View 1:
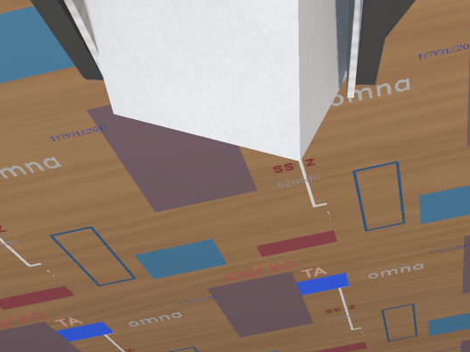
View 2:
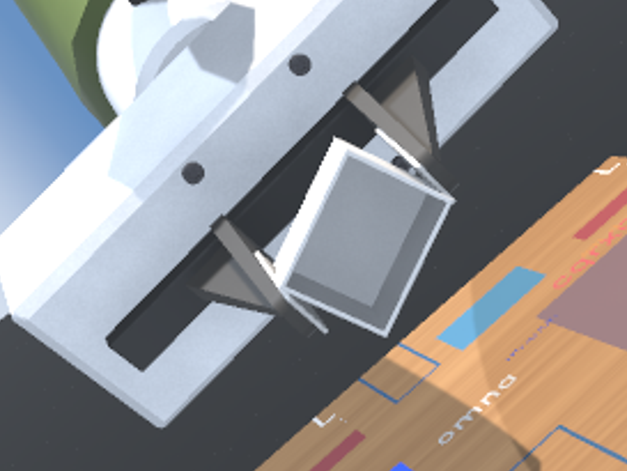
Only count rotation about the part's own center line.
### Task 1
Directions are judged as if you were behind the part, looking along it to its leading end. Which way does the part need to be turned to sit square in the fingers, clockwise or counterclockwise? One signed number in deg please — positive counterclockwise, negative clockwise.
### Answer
19

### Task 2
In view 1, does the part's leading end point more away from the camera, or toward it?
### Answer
away

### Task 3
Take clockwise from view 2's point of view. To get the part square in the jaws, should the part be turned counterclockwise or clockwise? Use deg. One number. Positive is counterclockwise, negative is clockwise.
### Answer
-19
